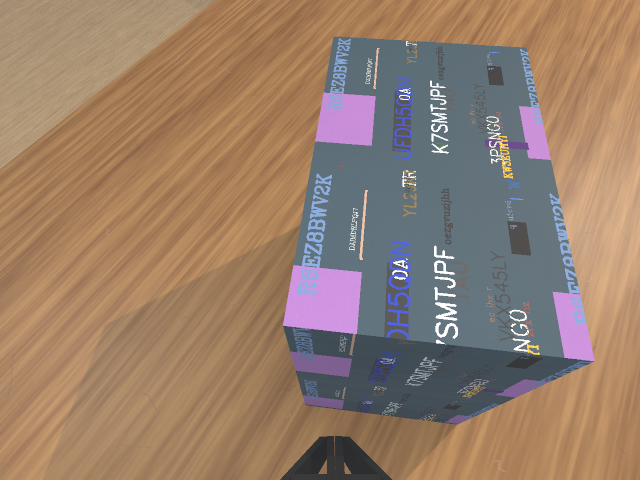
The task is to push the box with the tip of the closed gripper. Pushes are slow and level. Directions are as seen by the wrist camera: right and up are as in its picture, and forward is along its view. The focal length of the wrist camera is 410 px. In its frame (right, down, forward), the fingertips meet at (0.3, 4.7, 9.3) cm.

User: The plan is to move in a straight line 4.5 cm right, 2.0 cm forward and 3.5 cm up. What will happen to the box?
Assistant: It slides, and turns counterclockwise by about 25° (seen from above).

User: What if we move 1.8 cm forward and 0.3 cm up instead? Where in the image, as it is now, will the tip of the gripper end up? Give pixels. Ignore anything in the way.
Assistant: (332, 401)

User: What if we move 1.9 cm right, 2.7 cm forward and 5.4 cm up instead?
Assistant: (396, 217)

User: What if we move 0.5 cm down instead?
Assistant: (334, 467)

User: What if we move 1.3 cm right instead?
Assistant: (390, 447)
